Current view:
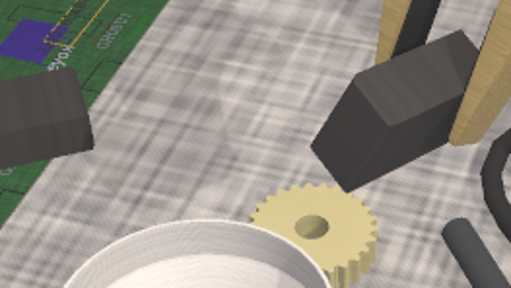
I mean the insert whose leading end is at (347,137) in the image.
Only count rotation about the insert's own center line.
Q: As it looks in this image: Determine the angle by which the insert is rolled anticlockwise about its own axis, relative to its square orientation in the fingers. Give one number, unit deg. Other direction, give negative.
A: -24
